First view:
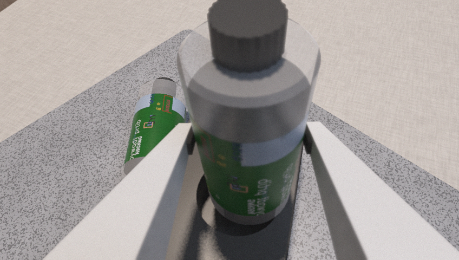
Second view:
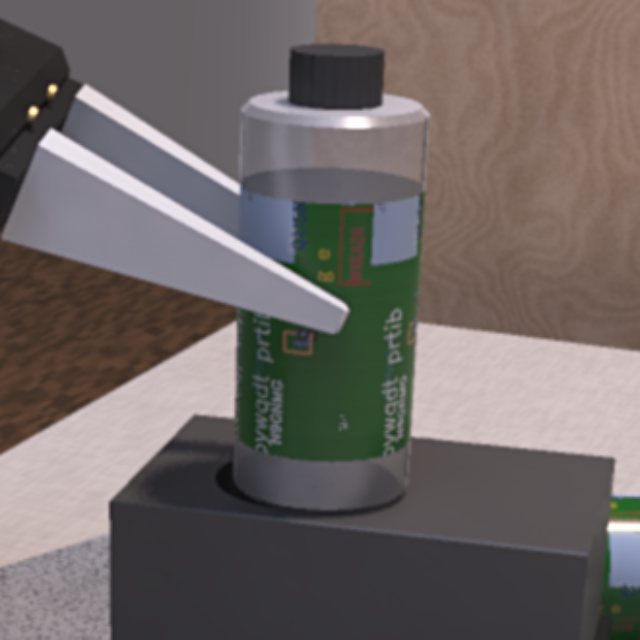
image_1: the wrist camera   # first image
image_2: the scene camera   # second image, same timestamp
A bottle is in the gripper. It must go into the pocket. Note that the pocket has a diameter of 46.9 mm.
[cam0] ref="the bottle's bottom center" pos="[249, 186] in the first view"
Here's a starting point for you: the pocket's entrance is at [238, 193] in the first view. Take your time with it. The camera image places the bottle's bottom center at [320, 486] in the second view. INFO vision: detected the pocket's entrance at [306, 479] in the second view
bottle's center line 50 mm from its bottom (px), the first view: [248, 134]
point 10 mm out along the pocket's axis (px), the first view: [238, 184]
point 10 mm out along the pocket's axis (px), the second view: [307, 442]
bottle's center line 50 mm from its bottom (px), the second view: [328, 292]
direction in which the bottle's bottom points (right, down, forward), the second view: [-0.02, 0.91, 0.41]
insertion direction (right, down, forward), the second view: [-0.02, 0.91, 0.41]
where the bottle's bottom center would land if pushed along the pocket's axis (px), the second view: [320, 487]
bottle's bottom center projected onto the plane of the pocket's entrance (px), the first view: [249, 186]
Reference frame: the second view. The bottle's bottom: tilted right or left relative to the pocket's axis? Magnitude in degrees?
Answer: 0°
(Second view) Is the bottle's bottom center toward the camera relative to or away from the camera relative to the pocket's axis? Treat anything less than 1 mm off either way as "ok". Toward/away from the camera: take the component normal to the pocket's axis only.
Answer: toward
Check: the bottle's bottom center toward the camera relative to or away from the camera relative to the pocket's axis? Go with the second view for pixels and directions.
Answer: toward
